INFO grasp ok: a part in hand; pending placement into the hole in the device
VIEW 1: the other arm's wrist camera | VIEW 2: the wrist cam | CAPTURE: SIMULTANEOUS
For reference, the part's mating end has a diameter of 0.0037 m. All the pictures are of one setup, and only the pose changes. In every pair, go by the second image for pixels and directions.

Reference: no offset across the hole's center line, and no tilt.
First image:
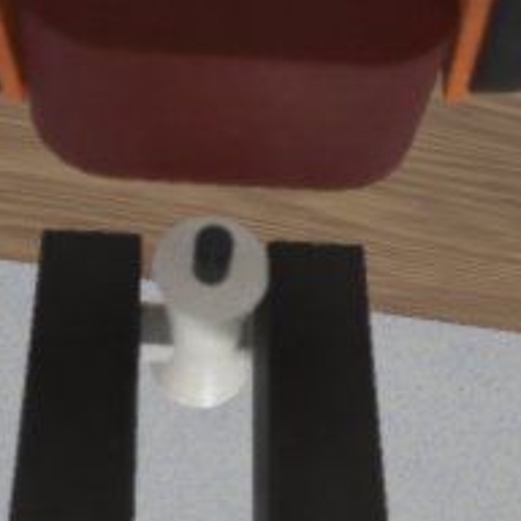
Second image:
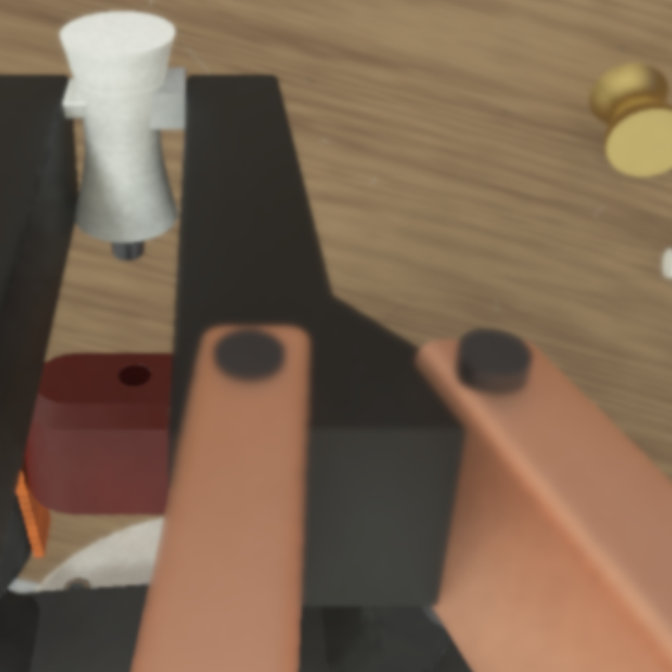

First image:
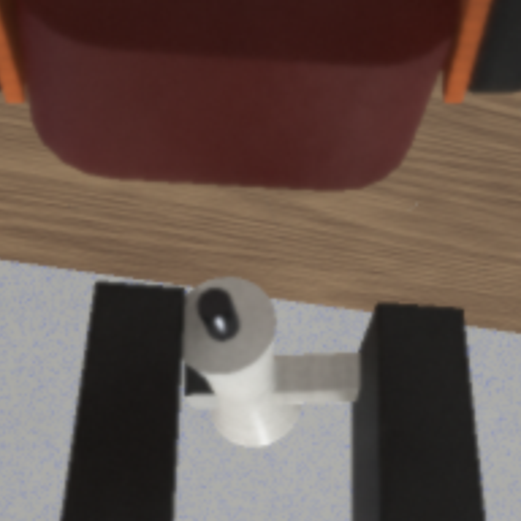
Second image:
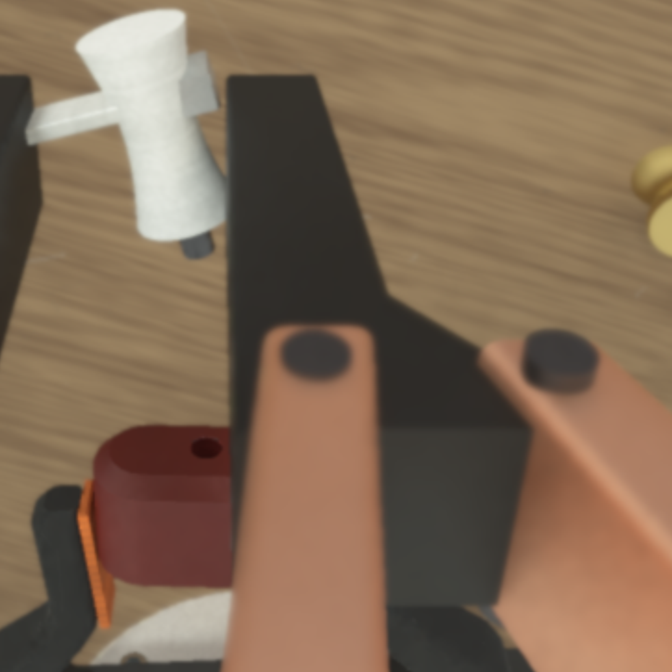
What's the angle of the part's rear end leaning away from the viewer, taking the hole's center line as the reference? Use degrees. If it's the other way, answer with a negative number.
1

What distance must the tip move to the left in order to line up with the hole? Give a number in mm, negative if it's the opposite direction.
-0.7

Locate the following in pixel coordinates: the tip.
(199, 251)
